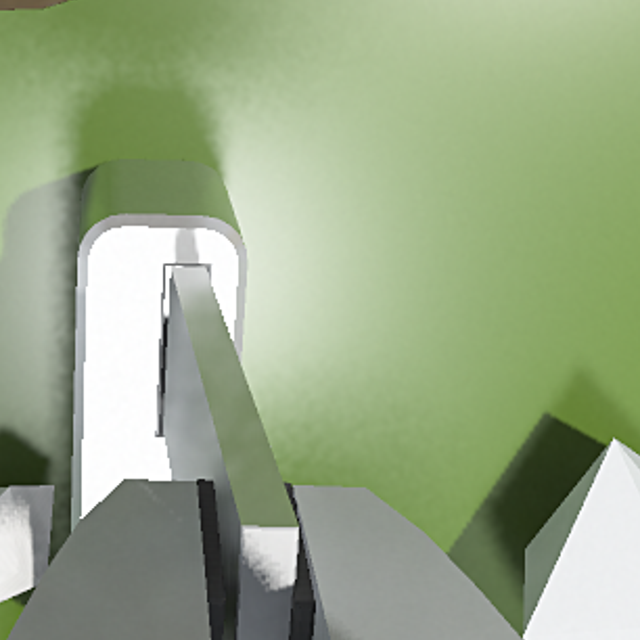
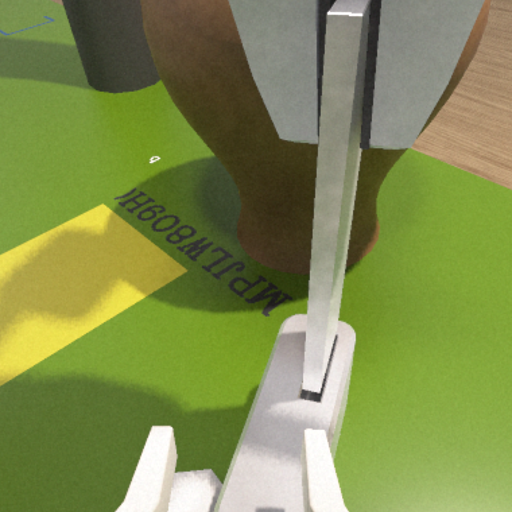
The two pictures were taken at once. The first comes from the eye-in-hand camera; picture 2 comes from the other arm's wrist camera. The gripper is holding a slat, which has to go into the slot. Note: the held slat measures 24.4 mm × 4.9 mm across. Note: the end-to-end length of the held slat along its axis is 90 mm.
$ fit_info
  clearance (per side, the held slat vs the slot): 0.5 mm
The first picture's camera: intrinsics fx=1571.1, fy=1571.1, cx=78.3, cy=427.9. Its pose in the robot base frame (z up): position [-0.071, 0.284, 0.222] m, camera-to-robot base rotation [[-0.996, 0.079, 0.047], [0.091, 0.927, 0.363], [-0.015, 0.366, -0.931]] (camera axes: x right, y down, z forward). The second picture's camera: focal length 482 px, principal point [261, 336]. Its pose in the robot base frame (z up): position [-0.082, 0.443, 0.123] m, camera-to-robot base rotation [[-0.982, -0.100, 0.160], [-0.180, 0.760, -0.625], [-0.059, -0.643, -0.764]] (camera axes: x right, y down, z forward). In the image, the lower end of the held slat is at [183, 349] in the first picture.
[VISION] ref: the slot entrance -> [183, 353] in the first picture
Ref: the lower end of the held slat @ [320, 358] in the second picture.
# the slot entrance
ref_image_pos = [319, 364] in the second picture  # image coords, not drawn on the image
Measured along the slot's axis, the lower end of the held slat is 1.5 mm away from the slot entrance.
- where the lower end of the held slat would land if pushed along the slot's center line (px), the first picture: [183, 346]
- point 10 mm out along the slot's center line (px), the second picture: [320, 342]
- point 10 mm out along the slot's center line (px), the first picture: [186, 376]
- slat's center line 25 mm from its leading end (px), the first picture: [198, 408]
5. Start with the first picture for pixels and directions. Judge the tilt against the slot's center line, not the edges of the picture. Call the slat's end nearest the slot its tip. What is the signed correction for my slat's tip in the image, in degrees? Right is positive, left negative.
2°
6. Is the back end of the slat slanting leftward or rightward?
It slants rightward.
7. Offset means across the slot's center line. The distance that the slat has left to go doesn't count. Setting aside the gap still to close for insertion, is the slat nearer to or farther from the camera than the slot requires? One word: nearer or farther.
nearer
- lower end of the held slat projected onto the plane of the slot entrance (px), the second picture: [320, 361]
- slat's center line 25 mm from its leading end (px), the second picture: [326, 297]
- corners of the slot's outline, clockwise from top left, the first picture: [166, 266], [208, 267], [199, 436], [158, 435]
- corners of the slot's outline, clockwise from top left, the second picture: [319, 330], [338, 334], [320, 401], [299, 397]
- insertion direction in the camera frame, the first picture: [0.02, -0.37, 0.93]
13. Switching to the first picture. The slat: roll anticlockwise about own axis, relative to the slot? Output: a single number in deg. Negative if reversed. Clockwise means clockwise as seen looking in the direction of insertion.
0
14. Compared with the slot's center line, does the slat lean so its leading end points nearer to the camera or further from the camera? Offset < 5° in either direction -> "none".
none
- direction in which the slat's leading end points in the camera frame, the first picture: [-0.01, -0.34, 0.94]
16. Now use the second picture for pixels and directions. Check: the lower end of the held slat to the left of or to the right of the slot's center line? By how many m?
0.000 m
